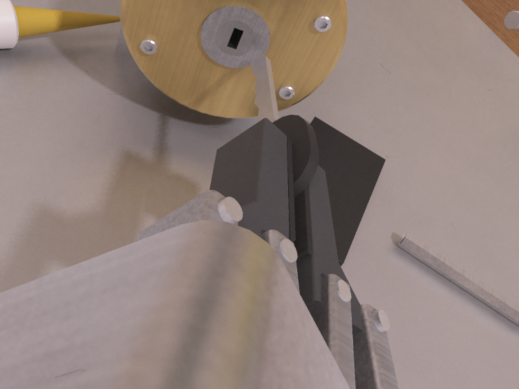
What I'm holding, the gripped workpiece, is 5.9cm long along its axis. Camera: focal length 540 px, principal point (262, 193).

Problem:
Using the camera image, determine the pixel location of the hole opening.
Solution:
(235, 38)
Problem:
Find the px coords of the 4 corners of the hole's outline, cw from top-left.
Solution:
(234, 27), (243, 30), (236, 49), (226, 46)
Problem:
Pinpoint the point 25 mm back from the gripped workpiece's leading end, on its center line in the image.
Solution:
(265, 110)
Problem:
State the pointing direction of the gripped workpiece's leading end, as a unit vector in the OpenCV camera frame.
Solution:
[-0.08, -0.74, 0.67]
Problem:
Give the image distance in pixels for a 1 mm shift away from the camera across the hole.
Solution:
2.9
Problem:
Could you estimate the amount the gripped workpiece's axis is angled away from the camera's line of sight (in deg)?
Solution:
33.7°
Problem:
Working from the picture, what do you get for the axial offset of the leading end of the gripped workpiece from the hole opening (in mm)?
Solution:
3.3 mm
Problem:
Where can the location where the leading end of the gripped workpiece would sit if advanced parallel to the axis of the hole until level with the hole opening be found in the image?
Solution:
(259, 52)
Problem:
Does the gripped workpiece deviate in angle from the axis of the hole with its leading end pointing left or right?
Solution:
left
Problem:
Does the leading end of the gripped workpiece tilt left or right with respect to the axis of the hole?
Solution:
left
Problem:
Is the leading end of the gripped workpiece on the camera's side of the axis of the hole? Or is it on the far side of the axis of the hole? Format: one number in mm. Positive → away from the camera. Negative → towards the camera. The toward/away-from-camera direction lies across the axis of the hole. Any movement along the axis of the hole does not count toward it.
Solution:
4.2
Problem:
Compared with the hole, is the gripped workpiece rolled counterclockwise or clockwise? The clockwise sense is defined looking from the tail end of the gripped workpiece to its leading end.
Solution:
clockwise
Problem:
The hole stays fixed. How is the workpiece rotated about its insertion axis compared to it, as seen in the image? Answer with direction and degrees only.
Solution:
clockwise 27.7 degrees
